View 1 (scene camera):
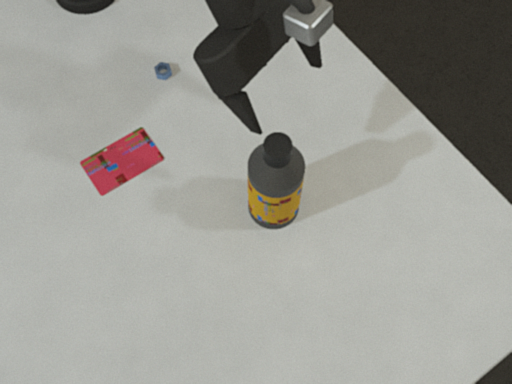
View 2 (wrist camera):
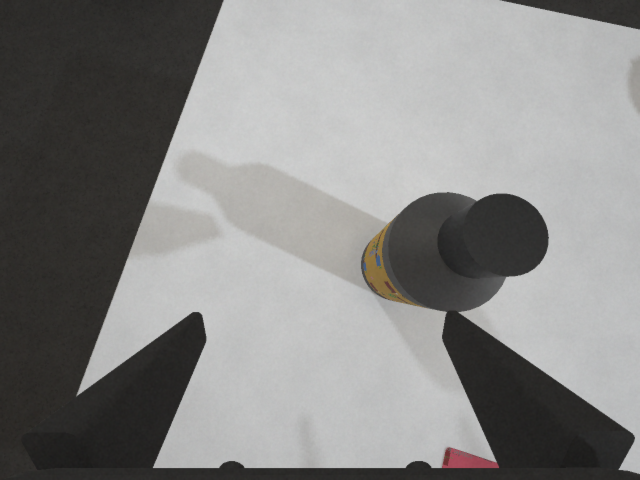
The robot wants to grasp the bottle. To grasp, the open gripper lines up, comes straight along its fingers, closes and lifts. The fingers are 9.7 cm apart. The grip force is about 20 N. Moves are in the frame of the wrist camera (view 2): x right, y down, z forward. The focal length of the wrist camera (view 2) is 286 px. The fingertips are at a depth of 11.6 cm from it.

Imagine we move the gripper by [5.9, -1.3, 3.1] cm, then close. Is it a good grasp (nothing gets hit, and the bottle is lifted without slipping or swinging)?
Yes.

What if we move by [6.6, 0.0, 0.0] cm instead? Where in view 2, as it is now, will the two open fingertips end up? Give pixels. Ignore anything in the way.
[367, 326] and [608, 325]

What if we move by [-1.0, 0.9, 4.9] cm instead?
[220, 317] and [389, 315]

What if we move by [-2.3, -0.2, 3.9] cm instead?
[190, 301] and [369, 300]

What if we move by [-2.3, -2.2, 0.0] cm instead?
[147, 273] and [386, 271]

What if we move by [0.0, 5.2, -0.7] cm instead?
[197, 467] and [451, 466]

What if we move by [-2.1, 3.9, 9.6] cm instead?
[228, 339] and [359, 338]

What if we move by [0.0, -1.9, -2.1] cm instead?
[179, 289] and [471, 287]
